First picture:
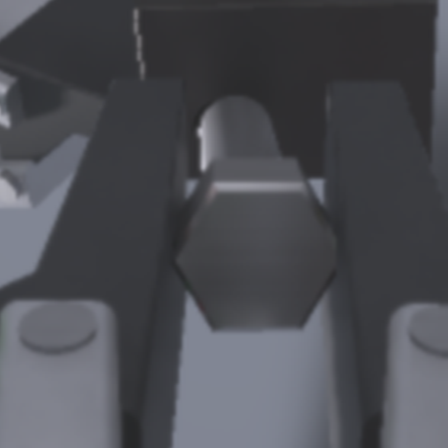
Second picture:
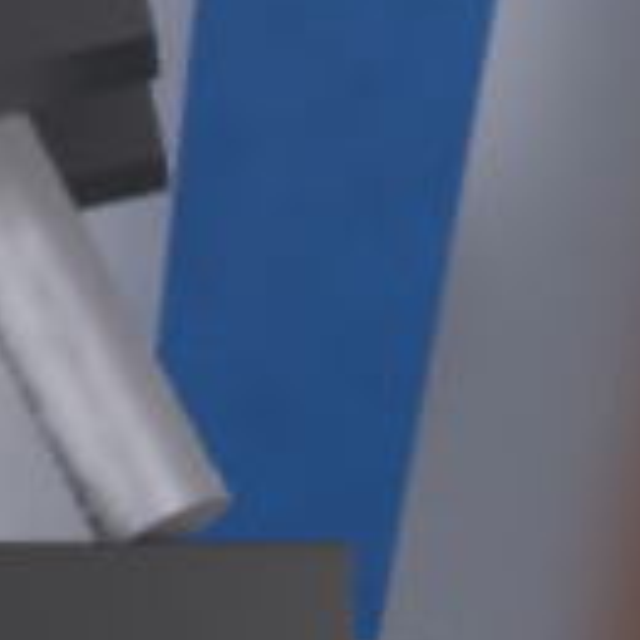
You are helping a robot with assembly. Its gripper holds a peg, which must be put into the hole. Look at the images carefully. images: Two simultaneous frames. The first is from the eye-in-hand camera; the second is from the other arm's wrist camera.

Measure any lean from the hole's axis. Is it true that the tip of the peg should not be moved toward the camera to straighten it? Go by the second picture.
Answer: Yes
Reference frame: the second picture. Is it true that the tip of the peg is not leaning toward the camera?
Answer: No
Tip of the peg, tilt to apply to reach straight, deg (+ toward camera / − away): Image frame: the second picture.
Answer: -5°
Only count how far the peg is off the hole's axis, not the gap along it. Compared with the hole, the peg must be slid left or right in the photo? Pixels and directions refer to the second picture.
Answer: Right
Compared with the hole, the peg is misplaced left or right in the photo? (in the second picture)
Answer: Left
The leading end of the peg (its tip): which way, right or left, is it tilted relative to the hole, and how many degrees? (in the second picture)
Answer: Right, 27°
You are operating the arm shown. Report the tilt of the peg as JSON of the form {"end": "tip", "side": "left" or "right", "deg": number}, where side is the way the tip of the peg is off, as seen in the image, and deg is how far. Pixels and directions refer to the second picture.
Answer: {"end": "tip", "side": "right", "deg": 27}
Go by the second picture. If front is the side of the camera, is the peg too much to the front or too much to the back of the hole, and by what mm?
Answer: Too much to the back, 1 mm.
